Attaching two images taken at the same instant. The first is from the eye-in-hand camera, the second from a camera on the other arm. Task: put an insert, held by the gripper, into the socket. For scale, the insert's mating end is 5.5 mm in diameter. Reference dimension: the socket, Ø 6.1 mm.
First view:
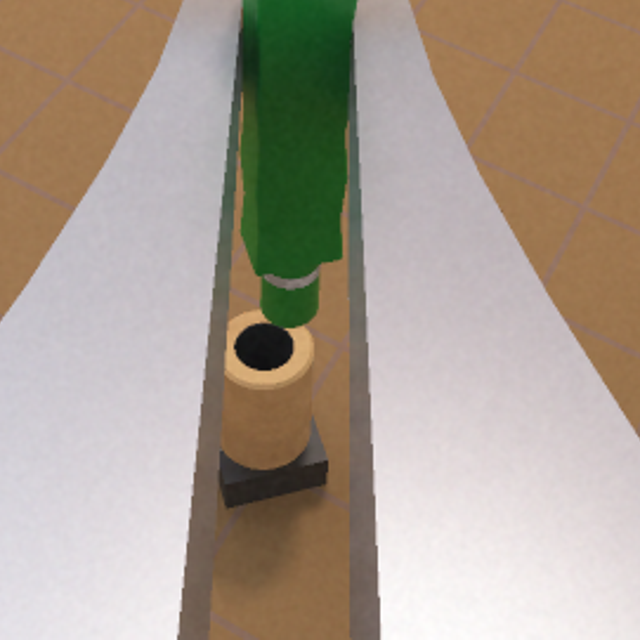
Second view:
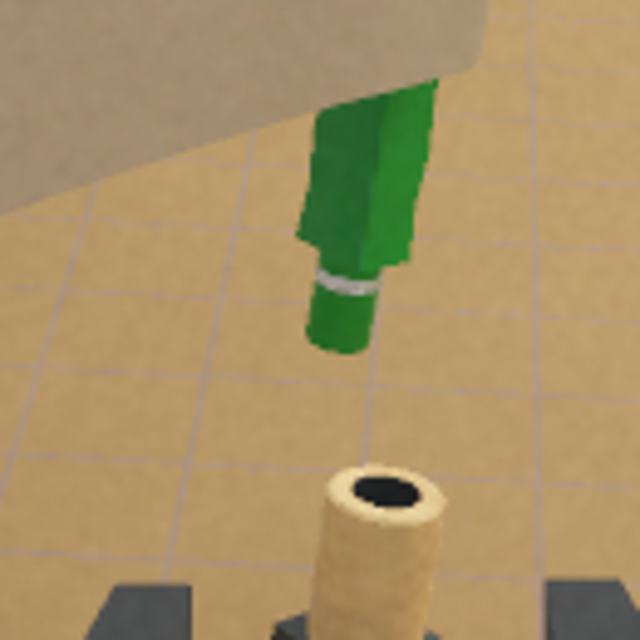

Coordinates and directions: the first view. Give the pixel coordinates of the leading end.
(289, 306)
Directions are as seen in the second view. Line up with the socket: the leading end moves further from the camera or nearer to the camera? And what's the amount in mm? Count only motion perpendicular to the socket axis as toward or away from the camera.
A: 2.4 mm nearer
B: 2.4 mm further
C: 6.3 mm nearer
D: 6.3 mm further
D
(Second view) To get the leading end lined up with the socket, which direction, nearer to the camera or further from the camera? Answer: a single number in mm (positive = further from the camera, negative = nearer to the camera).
6.3
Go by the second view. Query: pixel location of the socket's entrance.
(386, 491)
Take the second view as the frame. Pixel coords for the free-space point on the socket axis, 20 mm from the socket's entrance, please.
(417, 283)
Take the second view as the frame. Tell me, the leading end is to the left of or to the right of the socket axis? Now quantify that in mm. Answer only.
left, 6.1 mm
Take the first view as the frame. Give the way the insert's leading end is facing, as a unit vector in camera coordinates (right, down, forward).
[-0.04, 0.79, 0.61]
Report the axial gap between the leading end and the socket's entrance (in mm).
16.5 mm
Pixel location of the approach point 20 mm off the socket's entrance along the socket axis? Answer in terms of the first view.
(265, 214)
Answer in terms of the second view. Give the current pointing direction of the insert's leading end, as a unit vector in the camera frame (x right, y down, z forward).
[-0.17, 0.92, 0.35]
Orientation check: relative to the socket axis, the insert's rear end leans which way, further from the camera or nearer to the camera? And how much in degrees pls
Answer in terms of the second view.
further, 1.0°
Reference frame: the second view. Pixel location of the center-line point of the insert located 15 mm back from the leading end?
(365, 173)
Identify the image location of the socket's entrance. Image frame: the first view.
(264, 346)
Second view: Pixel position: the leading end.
(337, 340)
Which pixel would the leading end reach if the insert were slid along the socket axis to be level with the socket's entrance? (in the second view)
(312, 514)
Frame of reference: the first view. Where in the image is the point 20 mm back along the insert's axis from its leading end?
(293, 146)
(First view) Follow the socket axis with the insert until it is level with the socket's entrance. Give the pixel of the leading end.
(286, 413)
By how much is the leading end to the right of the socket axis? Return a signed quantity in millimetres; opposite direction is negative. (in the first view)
2.4
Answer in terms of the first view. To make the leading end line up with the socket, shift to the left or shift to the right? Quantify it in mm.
left, 2.4 mm
